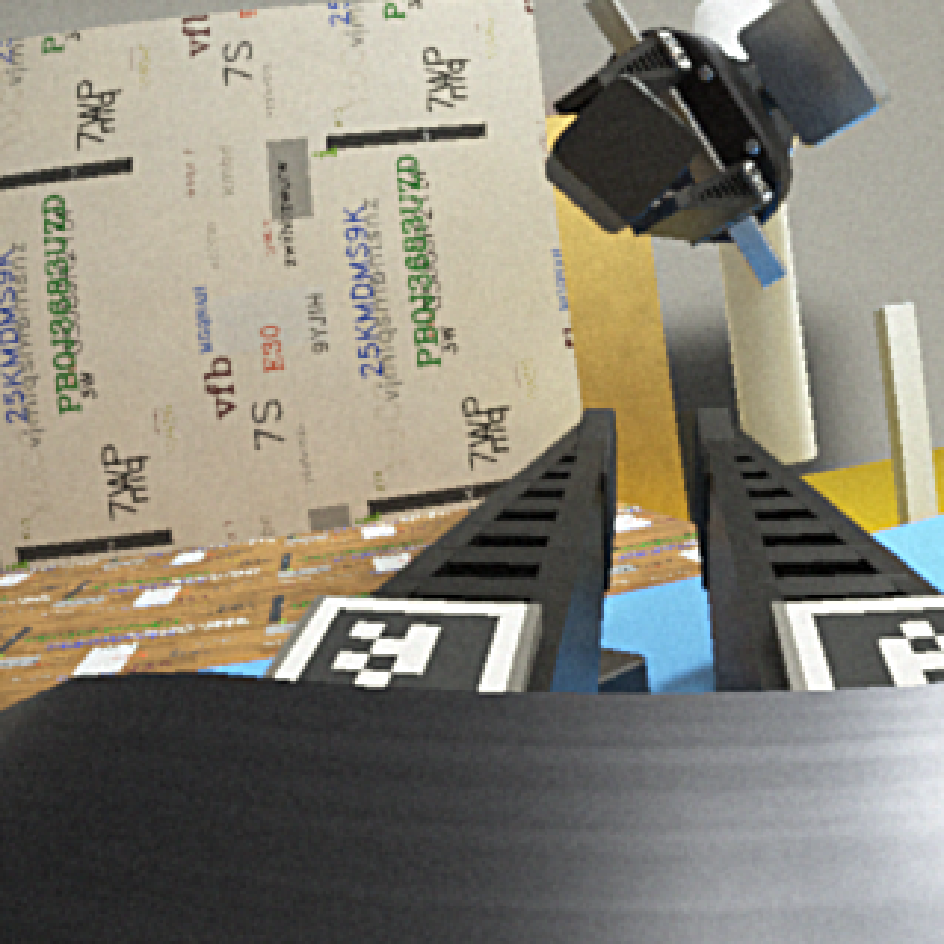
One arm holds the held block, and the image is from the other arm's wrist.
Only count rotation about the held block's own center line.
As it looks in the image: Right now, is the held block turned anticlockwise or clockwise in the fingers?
anticlockwise
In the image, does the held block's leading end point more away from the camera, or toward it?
toward
